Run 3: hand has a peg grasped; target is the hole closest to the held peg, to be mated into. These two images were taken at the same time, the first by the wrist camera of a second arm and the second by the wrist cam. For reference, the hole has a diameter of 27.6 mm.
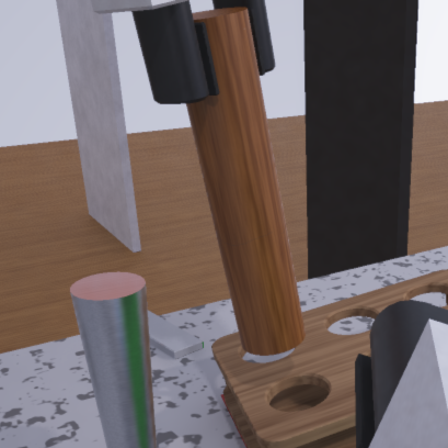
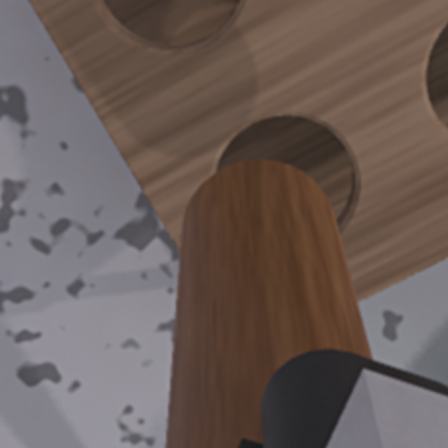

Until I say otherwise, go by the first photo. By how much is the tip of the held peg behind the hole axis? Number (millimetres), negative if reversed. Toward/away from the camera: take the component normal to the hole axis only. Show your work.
The first photo: tip at [273, 338], hole at [297, 391]
The second photo: tip at [258, 235], hole at [284, 187]
Let g be the gap along the axis, d the offset away from the first photo's camera, and s the offset to the right in the first photo
s ≈ -5.7 mm
In the first photo it looks 23.7 mm out along the axis: 0.83 g + 0.55 d + 0.01 s = 23.7
In the second photo it looks 7.4 mm out along the axis: 0.31 g - 0.95 d - 0.09 s = 7.4
Solving: g = 27.5 mm, d = 1.7 mm
Answer: +1.7
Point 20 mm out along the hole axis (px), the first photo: [290, 352]
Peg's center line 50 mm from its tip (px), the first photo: [250, 226]
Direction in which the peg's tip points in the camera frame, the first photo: [0.12, 0.86, 0.49]
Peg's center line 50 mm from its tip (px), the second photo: [270, 361]
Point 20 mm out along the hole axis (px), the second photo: [290, 221]
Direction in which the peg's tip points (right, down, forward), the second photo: [-0.01, -0.48, 0.88]
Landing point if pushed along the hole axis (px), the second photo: [254, 187]
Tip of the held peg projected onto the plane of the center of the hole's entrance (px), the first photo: [284, 392]
